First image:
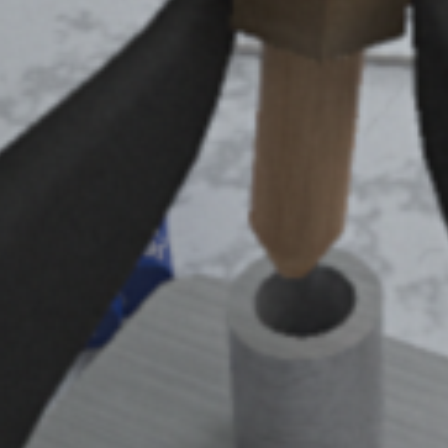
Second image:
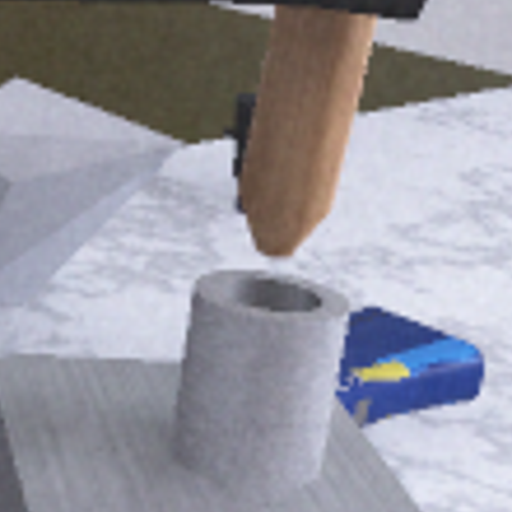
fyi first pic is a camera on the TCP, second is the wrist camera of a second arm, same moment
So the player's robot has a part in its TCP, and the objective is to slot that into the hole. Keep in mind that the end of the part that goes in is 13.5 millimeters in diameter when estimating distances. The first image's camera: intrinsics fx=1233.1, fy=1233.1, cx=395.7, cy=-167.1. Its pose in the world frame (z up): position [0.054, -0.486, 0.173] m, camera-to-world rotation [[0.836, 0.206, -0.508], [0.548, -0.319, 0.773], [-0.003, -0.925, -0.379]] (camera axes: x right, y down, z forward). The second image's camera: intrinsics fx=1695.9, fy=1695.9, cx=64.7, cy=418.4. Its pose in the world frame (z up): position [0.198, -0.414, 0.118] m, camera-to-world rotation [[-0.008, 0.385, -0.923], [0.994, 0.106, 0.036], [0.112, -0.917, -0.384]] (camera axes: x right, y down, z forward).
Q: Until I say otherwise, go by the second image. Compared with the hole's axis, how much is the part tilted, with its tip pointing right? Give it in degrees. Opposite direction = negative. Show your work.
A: Tip at (273, 251)
30 mm back along its center line: (318, 47)
If it were straight, that would be at (308, 40)
The difference has a component of 11.3 px right
At about 7.45 px/mm, that's 11.3 / 7.45 = 1.5 mm
Its back end leans asin(1.5 / 30) = 3° that way, so its tip points left
Answer: -3
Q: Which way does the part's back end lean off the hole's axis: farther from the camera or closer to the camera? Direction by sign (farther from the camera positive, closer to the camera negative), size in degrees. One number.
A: -6
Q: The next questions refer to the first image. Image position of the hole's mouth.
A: (305, 299)
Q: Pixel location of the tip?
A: (293, 264)
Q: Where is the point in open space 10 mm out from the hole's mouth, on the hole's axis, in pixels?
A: (302, 243)
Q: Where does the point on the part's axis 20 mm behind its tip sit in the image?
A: (303, 150)
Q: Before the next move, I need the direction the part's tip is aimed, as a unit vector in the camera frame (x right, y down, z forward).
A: [-0.11, 0.91, 0.41]
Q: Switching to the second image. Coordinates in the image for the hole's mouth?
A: (271, 294)
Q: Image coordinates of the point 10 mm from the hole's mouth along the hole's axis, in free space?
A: (283, 227)
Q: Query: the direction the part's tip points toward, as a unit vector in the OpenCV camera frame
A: [-0.14, 0.87, 0.48]
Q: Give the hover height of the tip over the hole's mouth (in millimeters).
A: 6.0
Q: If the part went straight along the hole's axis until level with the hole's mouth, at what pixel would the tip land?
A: (266, 291)
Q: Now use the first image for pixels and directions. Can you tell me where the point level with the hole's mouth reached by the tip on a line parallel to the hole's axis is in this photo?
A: (294, 297)
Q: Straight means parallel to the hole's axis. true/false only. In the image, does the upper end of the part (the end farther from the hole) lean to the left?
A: false
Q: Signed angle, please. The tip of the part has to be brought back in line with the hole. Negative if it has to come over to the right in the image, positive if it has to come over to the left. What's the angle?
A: -6°
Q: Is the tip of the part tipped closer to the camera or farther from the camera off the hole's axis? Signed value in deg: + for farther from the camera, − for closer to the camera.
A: 2
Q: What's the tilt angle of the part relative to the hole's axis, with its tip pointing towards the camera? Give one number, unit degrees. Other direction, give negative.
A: -2
